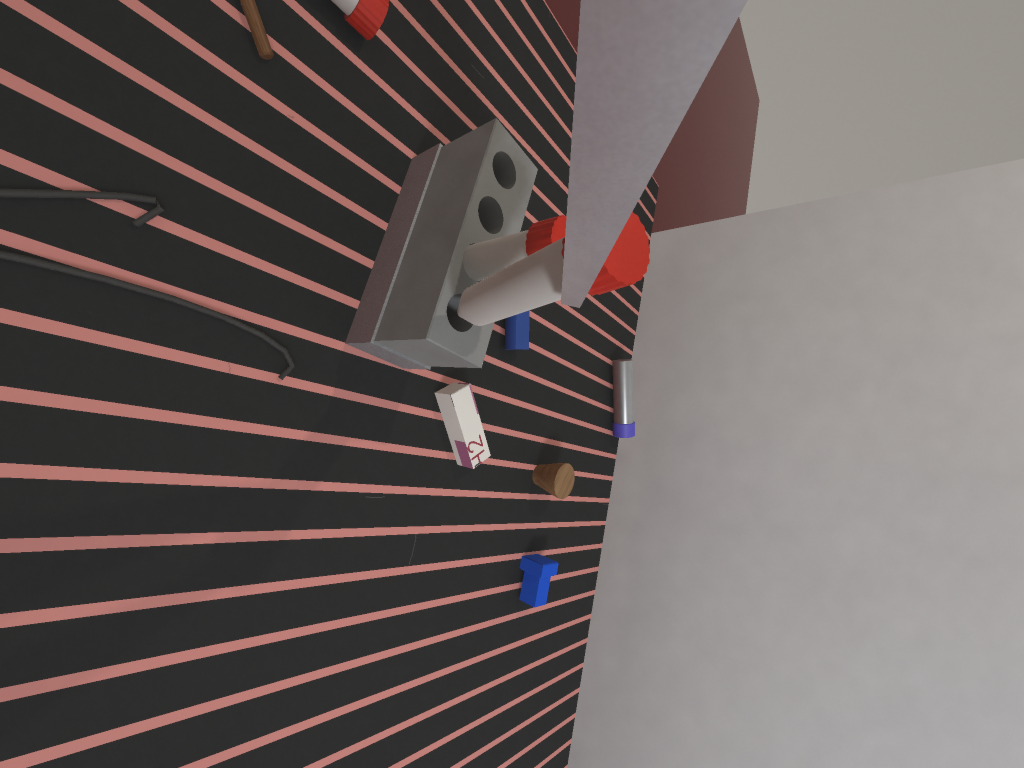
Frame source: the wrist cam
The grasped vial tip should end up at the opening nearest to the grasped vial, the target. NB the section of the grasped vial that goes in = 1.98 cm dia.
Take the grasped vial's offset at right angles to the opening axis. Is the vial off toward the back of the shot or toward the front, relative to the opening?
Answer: Toward the front

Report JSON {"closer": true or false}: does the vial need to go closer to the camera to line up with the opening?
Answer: {"closer": false}

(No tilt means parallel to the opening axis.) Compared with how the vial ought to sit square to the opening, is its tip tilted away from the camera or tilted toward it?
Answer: Away from the camera

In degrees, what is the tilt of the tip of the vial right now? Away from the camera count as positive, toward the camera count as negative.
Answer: +13.1°

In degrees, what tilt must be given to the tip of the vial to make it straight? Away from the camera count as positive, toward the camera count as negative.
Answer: -13.1°

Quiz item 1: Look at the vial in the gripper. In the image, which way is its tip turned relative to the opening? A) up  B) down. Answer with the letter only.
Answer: B

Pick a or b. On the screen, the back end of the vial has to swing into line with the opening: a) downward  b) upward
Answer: a

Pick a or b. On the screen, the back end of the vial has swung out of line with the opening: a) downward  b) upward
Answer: b
